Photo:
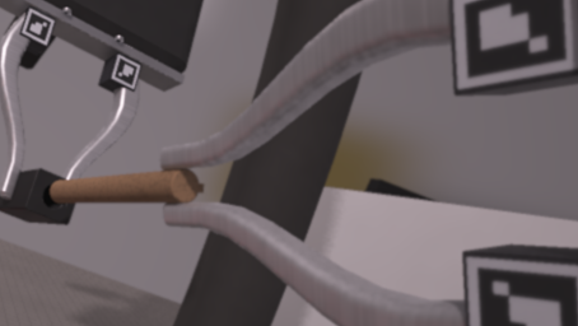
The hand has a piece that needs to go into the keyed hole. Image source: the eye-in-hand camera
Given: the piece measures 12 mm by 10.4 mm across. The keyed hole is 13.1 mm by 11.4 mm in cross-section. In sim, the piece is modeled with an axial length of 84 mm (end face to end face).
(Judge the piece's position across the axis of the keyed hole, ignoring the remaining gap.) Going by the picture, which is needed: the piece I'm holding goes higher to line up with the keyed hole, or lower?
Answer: lower

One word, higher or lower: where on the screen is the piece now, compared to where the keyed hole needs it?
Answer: higher

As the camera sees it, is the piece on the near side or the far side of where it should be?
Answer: the near side

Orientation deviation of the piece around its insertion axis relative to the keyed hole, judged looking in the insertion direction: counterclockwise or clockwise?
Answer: counterclockwise

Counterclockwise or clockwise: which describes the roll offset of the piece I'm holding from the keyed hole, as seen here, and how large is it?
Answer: Counterclockwise, 15°.
